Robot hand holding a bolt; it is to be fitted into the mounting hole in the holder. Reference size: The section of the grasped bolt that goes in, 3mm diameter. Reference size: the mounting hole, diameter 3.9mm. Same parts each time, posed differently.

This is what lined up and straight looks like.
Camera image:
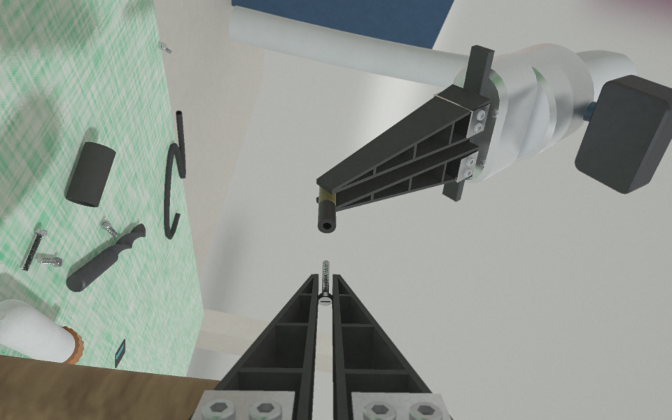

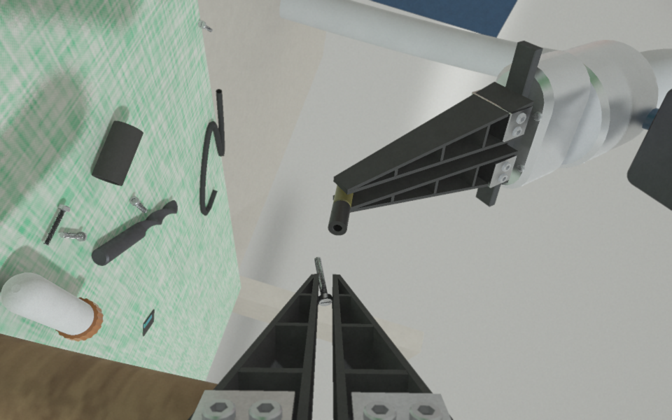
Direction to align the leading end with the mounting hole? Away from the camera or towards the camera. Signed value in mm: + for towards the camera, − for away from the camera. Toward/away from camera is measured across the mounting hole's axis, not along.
3

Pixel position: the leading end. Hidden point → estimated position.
(317, 258)

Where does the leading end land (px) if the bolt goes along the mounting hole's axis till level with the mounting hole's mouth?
(323, 230)

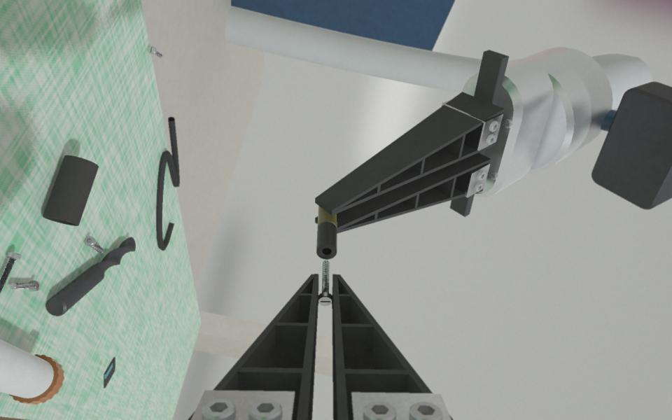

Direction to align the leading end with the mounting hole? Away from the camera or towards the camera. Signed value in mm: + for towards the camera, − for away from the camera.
5

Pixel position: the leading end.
(326, 262)

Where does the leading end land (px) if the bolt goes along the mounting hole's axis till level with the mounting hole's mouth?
(326, 260)

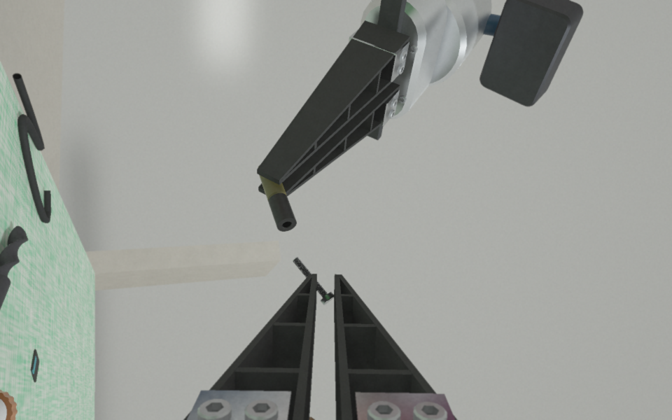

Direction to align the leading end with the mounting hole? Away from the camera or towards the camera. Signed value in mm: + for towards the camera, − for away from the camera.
2

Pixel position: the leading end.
(295, 259)

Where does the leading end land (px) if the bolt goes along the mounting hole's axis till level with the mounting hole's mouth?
(284, 228)
